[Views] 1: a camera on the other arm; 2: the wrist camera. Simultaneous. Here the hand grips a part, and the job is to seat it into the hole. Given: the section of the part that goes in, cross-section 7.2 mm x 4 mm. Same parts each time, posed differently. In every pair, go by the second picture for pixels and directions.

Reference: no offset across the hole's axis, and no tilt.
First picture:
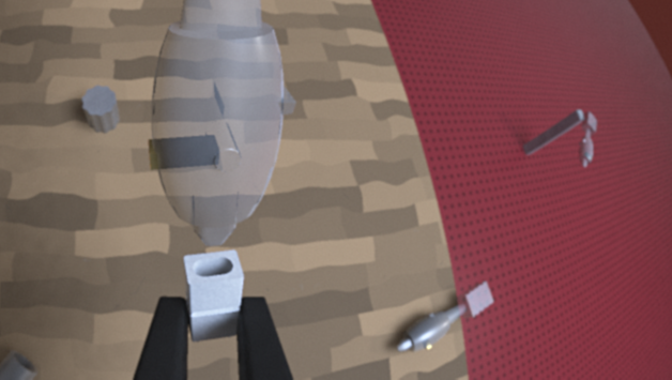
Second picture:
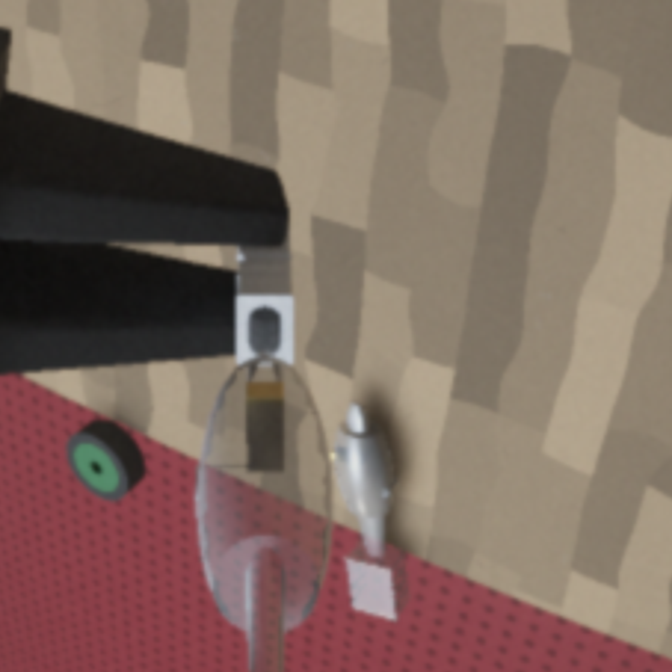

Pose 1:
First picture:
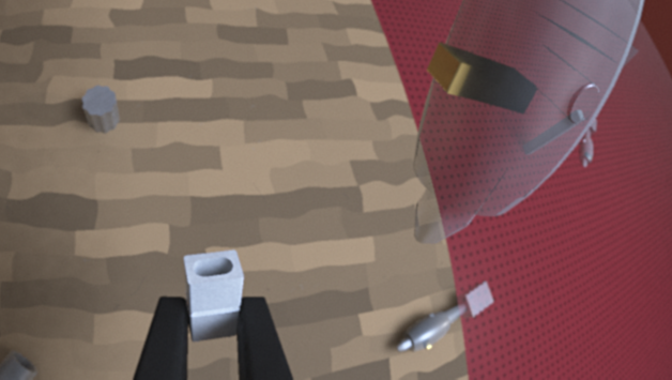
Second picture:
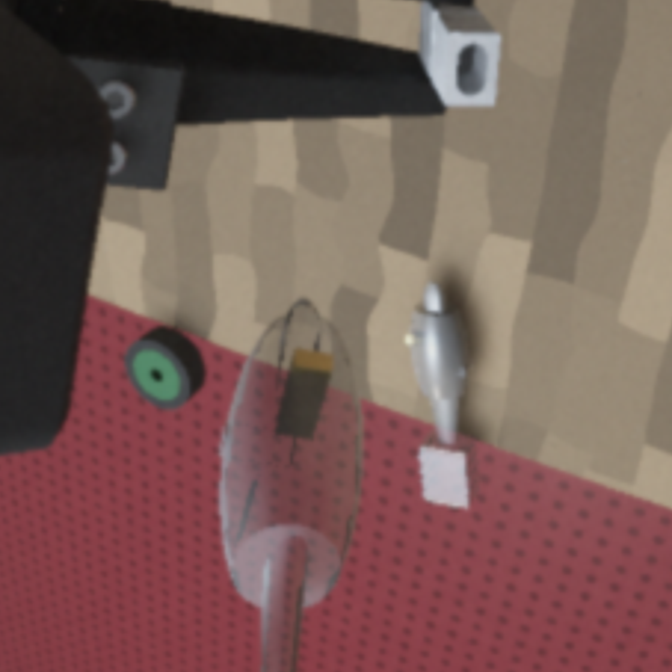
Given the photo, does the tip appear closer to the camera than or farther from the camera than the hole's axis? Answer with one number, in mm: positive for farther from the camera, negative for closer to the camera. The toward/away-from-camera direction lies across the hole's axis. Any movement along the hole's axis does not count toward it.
+10.2
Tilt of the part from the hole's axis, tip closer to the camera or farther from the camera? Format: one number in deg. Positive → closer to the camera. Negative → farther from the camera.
+6.1
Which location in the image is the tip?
[302, 307]
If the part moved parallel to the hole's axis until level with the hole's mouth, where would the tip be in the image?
[289, 202]

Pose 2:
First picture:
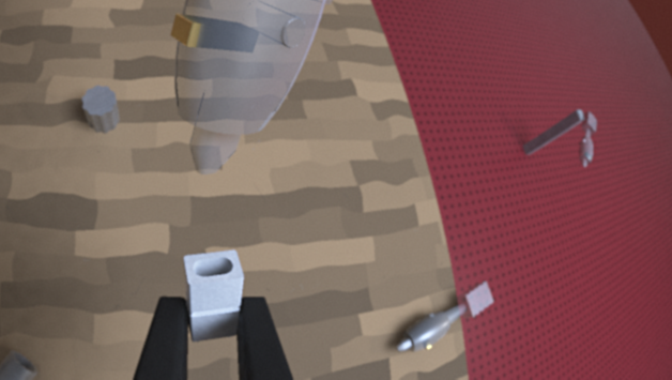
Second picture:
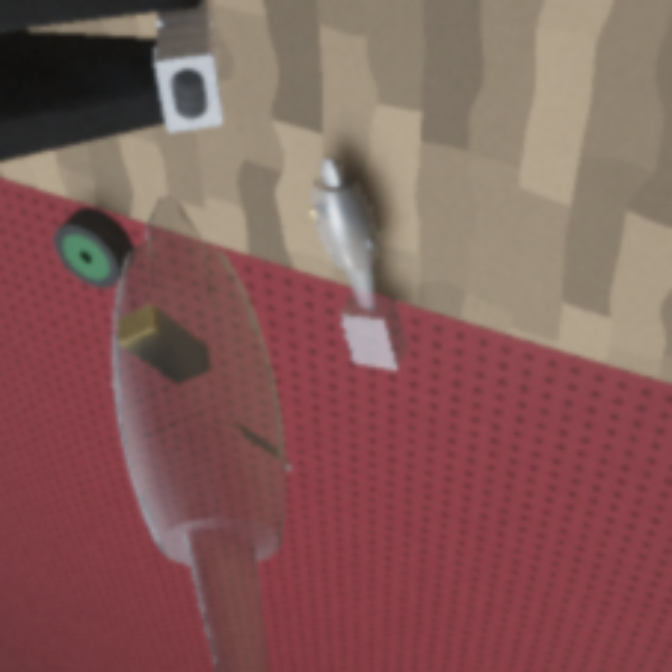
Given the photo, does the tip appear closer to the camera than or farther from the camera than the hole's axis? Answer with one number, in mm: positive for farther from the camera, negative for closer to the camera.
-1.6
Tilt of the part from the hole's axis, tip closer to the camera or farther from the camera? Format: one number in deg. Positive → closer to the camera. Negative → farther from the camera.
+14.1
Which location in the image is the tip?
[170, 204]
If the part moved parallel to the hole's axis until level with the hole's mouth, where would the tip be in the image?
[169, 83]

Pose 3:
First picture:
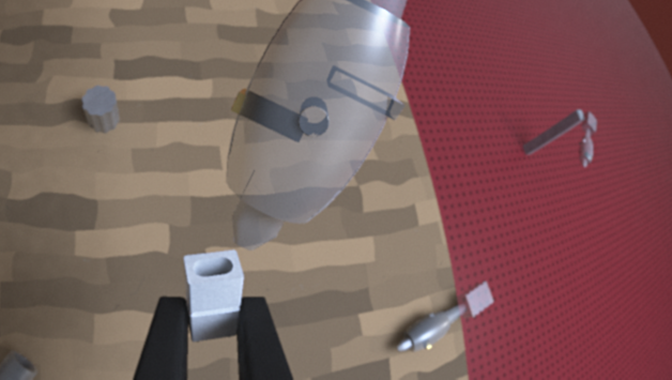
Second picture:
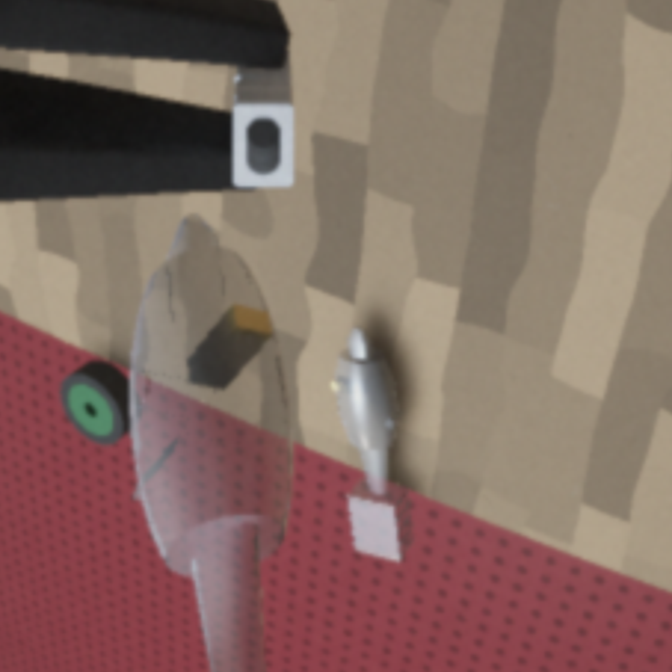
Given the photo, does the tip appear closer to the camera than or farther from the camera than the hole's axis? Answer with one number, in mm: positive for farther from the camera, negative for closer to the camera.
+3.6
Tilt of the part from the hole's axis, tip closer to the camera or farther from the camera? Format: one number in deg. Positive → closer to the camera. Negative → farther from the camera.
+21.9
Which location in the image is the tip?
[189, 222]
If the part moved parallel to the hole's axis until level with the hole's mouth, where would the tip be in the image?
[197, 169]

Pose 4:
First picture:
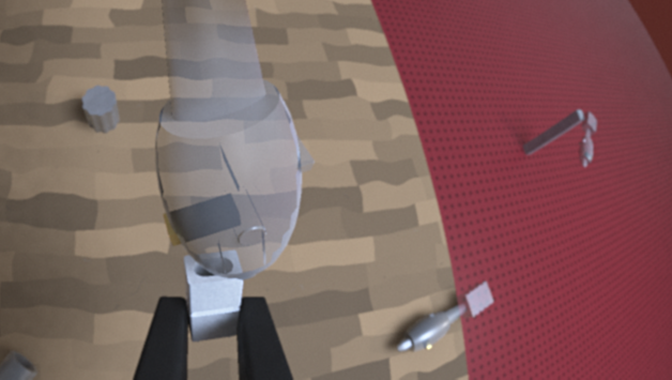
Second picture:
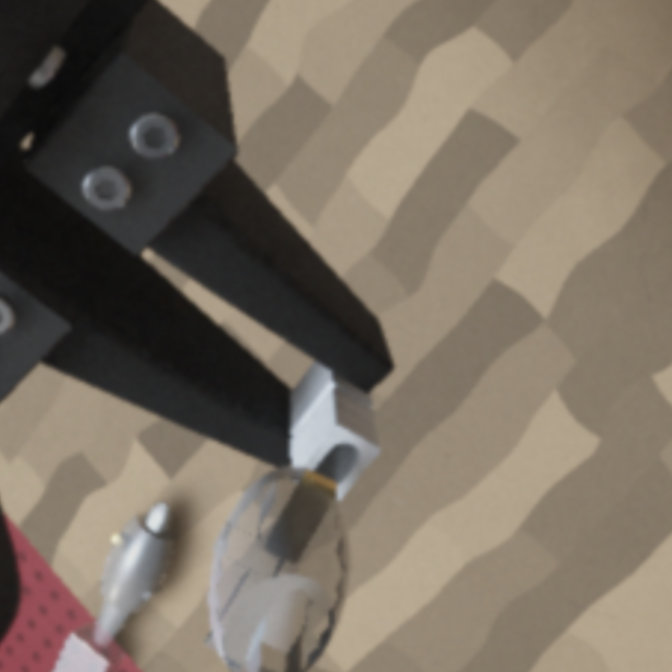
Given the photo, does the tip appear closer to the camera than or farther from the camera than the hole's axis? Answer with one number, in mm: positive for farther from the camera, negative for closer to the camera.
+1.1
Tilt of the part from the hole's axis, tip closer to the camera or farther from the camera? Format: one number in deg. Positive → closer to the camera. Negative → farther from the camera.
-13.6
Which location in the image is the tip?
[282, 488]
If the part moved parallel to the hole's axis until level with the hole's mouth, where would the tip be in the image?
[282, 475]

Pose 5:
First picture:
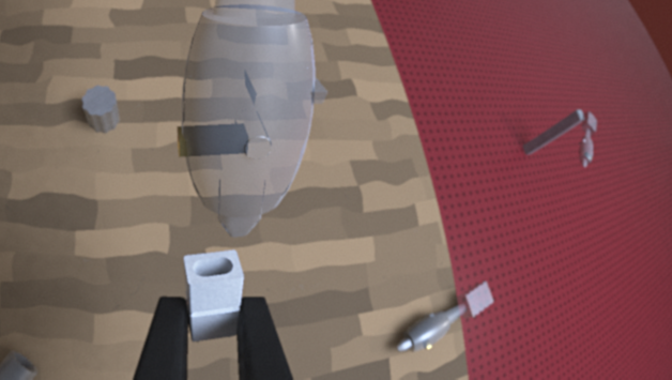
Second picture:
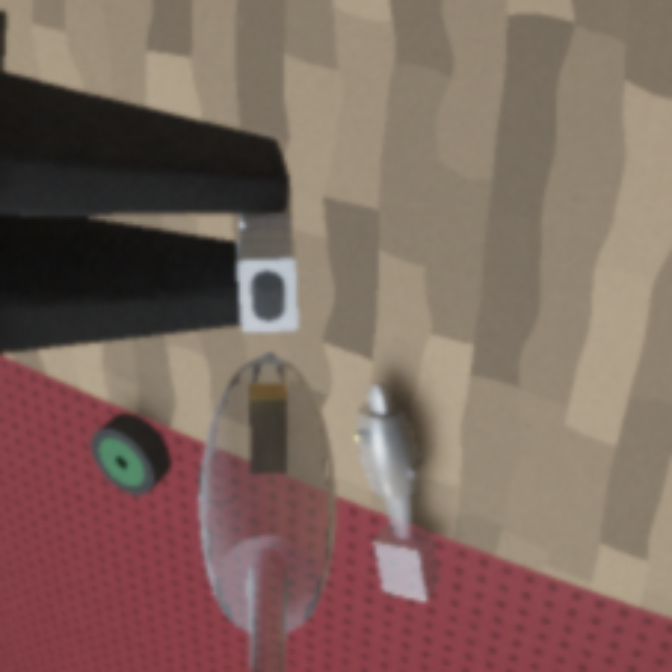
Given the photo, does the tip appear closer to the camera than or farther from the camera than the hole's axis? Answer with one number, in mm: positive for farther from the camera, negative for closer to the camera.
+4.2
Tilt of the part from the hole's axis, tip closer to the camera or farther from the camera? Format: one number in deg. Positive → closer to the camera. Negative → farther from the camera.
-0.2
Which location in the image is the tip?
[268, 363]
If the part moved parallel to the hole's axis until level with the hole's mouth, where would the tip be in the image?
[268, 325]
